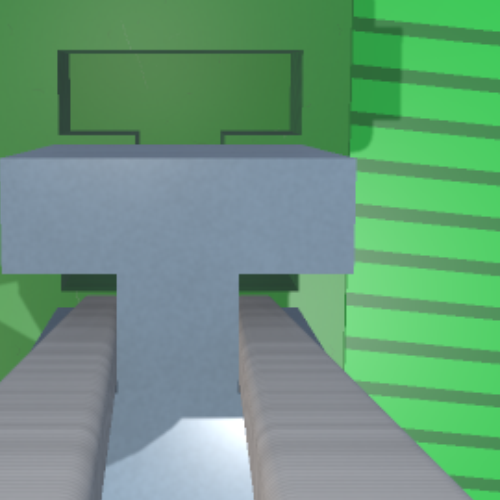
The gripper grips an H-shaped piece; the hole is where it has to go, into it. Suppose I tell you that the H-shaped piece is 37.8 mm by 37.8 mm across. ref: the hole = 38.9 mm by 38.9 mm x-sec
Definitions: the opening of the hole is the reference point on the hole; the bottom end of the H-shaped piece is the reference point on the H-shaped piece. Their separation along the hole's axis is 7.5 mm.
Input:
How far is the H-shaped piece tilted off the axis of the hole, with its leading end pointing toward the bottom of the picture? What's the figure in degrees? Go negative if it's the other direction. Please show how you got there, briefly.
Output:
Leading end at (177, 266)
50 mm back along its center line: (177, 333)
If it were straight, that would be at (176, 343)
The difference has a component of 9.8 px toward the top of the picture
At about 9.02 px/mm, that's 9.8 / 9.02 = 1.1 mm
Its rear end leans asin(1.1 / 50) = 1° that way, so its leading end points toward the bottom of the picture
Answer: 1
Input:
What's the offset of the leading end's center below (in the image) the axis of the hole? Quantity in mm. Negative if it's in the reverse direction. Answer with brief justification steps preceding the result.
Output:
Leading end at (177, 266), hole at (180, 172)
Gap along the axis ≈ 7.5 mm
Pushed straight in, it lands at (177, 258)
Its miss has a component of 85.8 px toward the bottom of the picture
Scale that way ≈ 6.14 px/mm
Offset = 85.8 / 6.14 = 14.0 mm
Answer: 14.0
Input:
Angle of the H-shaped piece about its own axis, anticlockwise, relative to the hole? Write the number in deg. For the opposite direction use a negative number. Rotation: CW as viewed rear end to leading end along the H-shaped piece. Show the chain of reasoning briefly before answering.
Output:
Across its leading end, its midline runs from (56, 266) to (298, 266)
Matched to the hole, that would run from (56, 266) to (298, 266)
So it's rolled about 0°
Answer: 0
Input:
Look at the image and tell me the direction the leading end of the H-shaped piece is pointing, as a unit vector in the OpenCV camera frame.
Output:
[0.00, -0.13, 0.99]
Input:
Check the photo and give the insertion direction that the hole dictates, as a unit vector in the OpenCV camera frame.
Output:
[0.00, -0.15, 0.99]
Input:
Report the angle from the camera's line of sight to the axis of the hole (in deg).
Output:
4
